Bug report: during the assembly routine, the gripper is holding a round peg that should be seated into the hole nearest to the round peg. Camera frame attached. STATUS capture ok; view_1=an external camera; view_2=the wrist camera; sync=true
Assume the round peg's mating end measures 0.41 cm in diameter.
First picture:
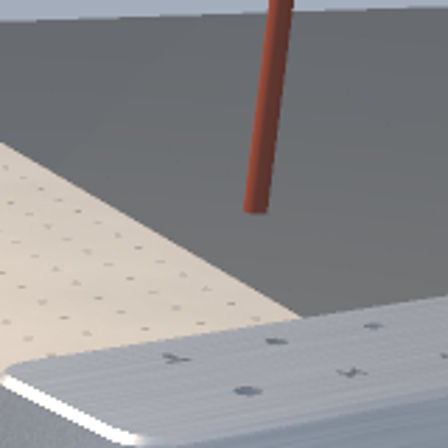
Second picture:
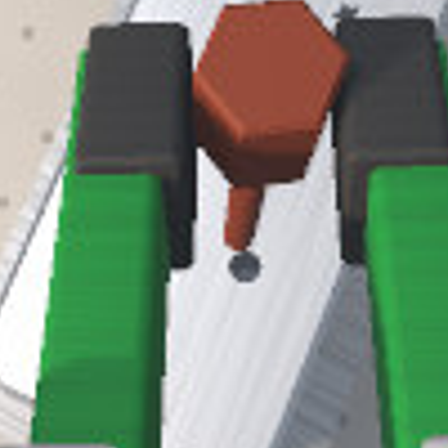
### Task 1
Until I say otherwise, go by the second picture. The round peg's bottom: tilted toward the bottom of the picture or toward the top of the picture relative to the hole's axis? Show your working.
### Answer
Bottom at (238, 236)
50 mm back along its center line: (259, 130)
If it were straight, that would be at (221, 152)
The difference has a component of 22.4 px toward the top of the picture
At about 10.44 px/mm, that's 22.4 / 10.44 = 2.1 mm
Its upper end leans asin(2.1 / 50) = 2° that way, so its bottom points toward the bottom of the picture
So: Down
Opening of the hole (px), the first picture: (248, 391)
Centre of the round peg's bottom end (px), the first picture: (255, 211)
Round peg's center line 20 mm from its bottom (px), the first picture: (269, 95)
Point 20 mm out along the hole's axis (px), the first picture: (252, 276)
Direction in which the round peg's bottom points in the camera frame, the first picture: [-0.12, 0.98, 0.18]
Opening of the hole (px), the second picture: (245, 266)
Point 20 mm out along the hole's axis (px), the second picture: (241, 248)
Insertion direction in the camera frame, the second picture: [0.01, 0.20, 0.98]
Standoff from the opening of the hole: 31.3 mm
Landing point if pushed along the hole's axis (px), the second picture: (244, 266)
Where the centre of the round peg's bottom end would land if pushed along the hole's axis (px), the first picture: (247, 391)
